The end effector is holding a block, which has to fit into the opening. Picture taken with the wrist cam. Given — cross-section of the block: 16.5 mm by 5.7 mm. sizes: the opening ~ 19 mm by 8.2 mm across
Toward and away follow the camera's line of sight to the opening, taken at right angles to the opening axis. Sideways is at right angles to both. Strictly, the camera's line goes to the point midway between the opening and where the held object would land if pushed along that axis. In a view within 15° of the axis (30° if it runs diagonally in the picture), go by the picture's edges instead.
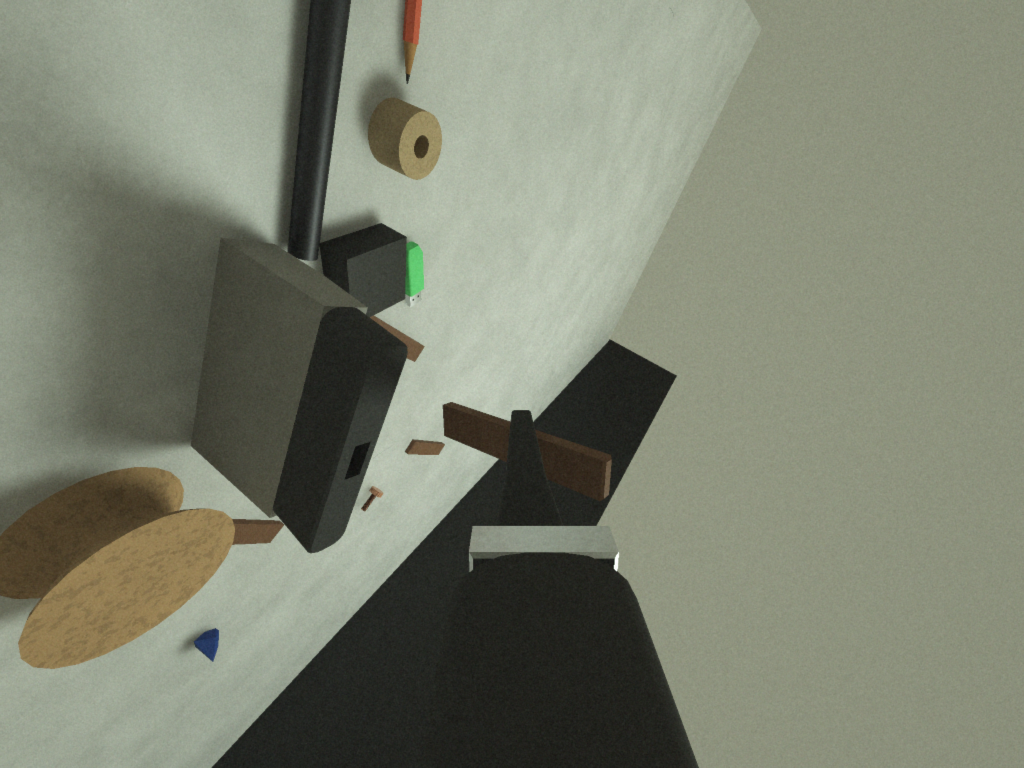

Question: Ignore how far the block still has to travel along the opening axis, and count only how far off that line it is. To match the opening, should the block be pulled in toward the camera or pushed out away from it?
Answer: Pulled in

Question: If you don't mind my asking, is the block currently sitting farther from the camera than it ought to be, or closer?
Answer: farther

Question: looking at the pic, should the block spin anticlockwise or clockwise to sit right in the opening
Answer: clockwise

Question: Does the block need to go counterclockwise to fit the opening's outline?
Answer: No

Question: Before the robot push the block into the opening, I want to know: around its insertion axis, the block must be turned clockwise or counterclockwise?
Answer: Clockwise

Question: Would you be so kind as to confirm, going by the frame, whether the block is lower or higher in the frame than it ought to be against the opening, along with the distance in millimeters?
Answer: Higher, 40.9 mm

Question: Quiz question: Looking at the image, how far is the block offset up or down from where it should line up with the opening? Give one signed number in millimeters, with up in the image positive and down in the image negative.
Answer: +40.9 mm

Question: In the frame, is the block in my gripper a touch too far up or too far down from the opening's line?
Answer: up

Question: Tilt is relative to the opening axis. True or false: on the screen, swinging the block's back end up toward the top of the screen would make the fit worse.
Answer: True

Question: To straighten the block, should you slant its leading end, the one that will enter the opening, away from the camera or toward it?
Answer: toward

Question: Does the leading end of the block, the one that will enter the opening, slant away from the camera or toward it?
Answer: away

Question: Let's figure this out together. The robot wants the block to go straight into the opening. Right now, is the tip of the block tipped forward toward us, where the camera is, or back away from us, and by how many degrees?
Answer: Back away from us, 21.9 degrees.
